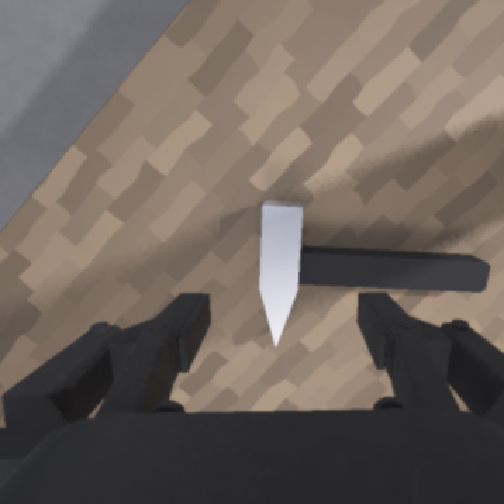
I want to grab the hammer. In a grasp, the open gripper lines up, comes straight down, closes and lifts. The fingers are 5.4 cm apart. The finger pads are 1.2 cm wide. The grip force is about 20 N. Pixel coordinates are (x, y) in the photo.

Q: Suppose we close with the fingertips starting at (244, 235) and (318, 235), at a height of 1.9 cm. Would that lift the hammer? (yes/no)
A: yes
